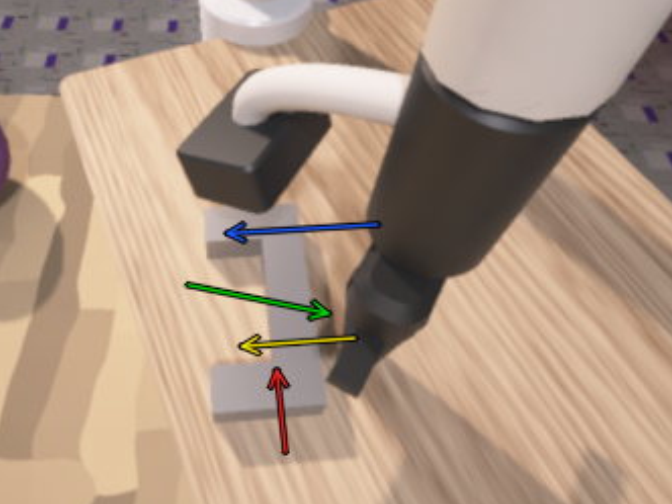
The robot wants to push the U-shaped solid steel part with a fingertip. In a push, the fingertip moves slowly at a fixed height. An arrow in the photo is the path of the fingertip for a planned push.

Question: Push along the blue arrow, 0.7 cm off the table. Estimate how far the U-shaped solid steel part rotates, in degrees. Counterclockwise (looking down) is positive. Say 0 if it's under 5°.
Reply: 34
